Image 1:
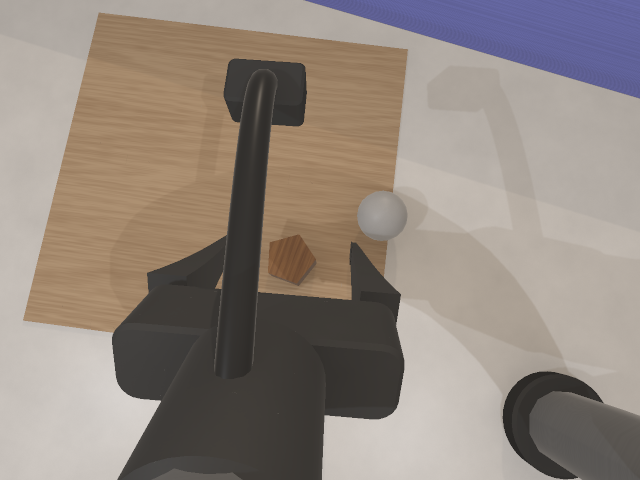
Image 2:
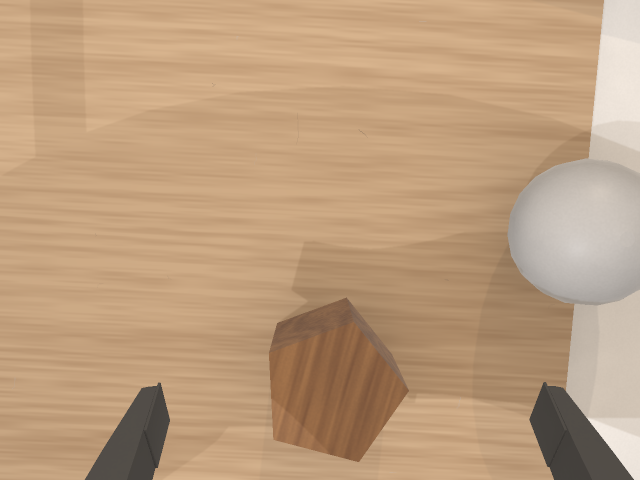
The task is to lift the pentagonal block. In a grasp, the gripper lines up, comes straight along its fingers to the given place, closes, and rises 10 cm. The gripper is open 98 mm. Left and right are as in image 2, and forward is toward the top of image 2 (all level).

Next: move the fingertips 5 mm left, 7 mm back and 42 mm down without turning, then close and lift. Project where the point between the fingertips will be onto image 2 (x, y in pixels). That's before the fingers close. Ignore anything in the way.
(327, 371)

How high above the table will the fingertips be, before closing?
22 mm

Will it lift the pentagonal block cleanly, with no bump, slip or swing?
Yes.
